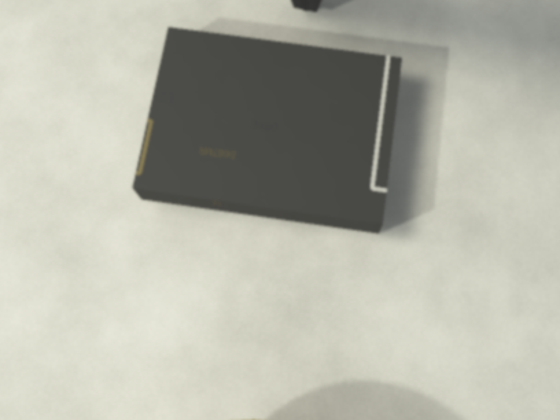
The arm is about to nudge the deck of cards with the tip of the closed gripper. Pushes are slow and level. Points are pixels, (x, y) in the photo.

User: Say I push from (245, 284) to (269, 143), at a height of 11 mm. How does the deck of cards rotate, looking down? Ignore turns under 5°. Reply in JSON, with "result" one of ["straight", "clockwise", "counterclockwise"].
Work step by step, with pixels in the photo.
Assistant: In the photo, it goes mostly up.
The center of mass is at (271, 128).
The push's line passes through the center of mass.
Pushing up, through the center of mass, slides it with almost no turn.
Answer: {"result": "straight"}
